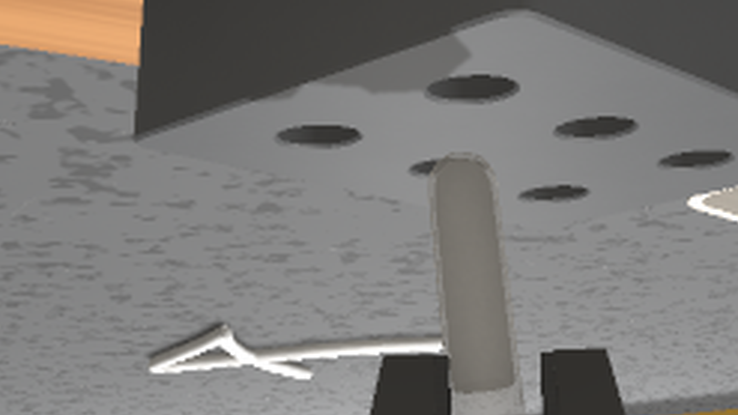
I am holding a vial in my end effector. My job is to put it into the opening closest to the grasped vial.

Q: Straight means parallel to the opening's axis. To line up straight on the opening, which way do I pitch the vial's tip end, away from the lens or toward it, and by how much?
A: Toward the lens, 5°
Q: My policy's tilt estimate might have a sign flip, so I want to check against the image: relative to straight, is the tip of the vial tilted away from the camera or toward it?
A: The tip is tilted away from the camera.
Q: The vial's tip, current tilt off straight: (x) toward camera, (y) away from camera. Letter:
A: y
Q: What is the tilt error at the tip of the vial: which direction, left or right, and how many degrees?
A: Left, 3°
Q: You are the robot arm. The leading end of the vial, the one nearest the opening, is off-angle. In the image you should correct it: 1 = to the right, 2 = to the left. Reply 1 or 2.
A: 1
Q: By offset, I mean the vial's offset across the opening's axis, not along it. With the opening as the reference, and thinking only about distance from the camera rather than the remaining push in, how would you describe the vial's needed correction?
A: Further from the camera
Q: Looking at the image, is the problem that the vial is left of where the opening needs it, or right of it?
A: It's left of it.
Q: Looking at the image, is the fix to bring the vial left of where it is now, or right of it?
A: The fix is to bring it right.
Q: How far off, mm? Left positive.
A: 2.0 mm
